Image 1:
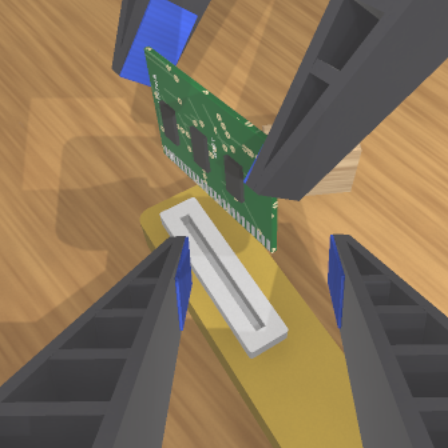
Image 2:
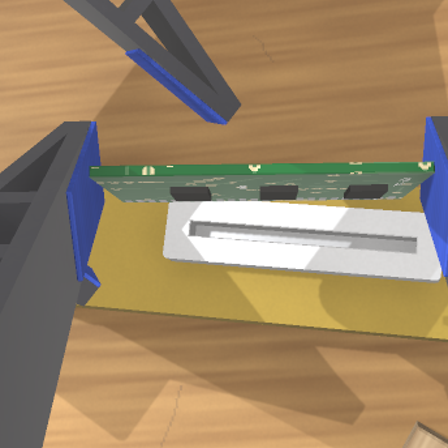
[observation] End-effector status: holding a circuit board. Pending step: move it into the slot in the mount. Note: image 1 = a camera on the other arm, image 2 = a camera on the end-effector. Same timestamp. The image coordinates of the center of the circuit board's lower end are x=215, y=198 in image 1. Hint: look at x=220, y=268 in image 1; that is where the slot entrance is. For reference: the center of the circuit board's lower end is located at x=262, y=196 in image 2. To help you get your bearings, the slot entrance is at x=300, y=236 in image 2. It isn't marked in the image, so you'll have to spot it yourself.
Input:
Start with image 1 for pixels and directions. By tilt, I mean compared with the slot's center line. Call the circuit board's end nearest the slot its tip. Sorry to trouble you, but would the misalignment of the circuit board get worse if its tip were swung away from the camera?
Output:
No
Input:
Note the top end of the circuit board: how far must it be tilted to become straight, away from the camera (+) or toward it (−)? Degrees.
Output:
-10°
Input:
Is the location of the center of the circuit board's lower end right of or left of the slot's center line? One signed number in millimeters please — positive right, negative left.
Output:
0
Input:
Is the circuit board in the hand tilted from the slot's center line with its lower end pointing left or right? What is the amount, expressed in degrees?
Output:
1 deg right
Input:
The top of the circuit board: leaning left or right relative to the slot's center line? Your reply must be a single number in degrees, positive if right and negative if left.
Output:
-1
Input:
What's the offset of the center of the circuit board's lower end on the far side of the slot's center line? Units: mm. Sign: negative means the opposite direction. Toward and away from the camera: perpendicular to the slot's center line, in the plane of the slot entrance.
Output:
-2
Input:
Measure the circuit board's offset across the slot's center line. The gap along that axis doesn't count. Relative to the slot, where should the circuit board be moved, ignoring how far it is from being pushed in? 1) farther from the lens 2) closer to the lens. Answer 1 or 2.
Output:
1
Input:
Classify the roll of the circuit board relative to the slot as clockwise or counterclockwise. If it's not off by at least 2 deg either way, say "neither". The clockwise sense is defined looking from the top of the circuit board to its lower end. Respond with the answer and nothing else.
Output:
Counterclockwise
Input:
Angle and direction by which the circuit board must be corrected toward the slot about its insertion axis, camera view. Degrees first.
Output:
6° clockwise
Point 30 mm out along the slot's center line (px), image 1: x=215, y=218
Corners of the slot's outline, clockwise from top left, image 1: x=179, y=217, x=188, y=213, x=265, y=325, x=256, y=330
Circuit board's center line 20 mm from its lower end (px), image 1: x=209, y=137
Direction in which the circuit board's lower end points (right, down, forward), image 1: [0.02, 0.65, 0.76]
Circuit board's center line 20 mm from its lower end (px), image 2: x=261, y=181
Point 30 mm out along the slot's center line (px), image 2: x=282, y=212
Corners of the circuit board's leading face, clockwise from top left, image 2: x=126, y=193, x=397, y=190, x=397, y=199, x=126, y=202
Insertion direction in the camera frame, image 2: [0.16, 0.25, 0.96]
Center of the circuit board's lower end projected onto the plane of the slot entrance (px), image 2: x=291, y=233
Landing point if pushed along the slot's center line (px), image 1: x=222, y=273
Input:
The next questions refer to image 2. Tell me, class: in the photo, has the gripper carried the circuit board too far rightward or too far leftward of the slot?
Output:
It has carried it too far leftward.
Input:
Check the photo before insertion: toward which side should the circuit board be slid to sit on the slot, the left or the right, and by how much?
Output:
The right, 2 mm
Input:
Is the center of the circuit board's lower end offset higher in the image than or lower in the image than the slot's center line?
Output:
Higher
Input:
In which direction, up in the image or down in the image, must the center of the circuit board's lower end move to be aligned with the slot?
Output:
Down
